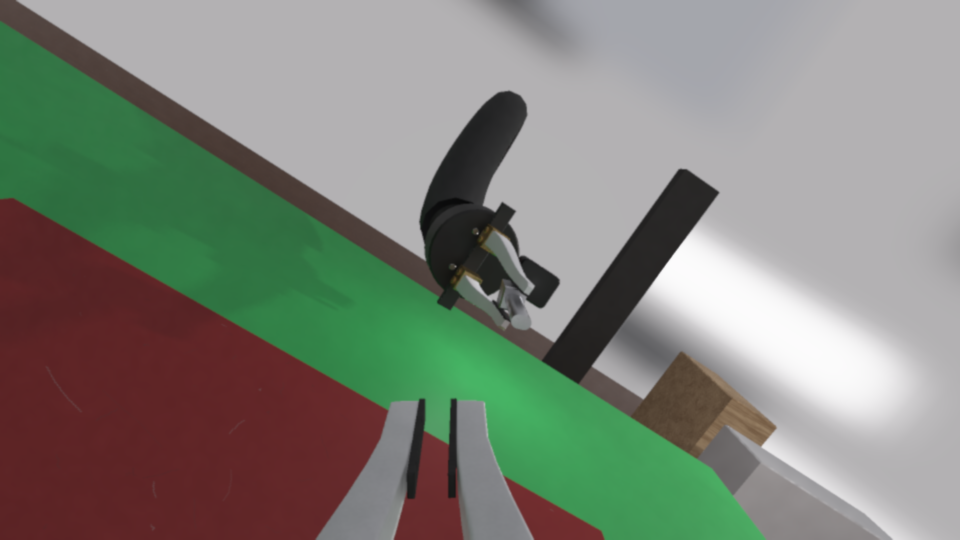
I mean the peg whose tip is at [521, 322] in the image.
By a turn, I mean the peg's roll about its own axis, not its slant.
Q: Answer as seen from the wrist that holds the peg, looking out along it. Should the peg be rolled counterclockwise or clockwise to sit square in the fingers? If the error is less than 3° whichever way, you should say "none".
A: counterclockwise

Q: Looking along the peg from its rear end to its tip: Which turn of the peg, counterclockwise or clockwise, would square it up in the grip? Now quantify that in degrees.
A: 19° counterclockwise

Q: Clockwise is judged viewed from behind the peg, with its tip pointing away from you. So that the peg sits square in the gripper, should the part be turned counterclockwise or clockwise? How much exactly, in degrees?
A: 19° counterclockwise

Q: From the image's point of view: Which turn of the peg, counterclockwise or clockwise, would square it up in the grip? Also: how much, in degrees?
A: 19° clockwise
